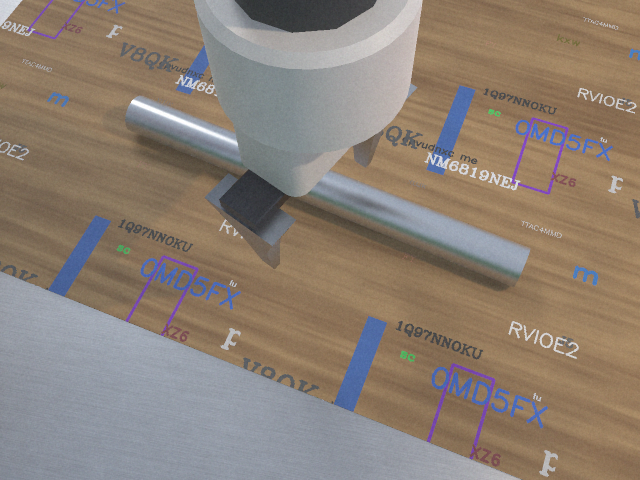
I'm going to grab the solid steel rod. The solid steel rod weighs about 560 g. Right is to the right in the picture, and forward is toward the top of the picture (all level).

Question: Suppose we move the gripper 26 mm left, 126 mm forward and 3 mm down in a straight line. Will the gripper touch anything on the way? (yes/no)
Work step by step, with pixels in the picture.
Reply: Path of the gripper's tip: (318, 210) to (270, 13)
Height above the table: 39 mm to 36 mm
Nothing is in the way.
Answer: no
